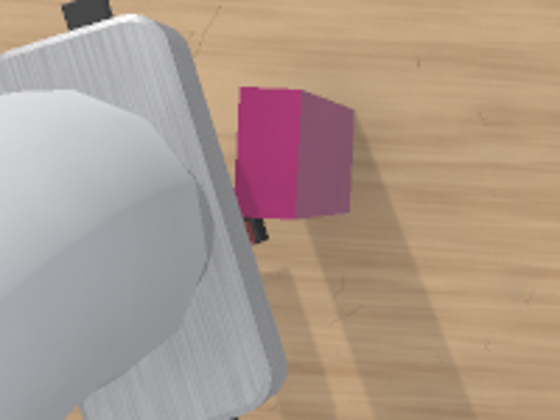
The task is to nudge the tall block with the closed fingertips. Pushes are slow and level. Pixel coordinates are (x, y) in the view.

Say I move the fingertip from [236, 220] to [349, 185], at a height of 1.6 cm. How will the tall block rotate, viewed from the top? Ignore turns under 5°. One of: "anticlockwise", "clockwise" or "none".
anticlockwise
